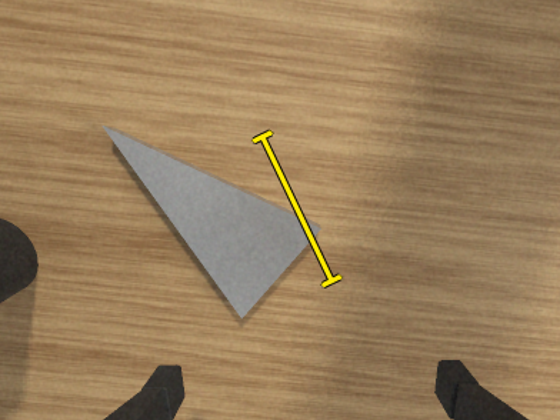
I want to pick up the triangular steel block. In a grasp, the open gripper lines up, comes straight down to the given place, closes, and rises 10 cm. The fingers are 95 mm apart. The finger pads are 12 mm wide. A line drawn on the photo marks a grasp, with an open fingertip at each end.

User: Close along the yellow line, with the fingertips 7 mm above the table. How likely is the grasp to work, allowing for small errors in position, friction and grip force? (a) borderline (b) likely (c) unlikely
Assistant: c
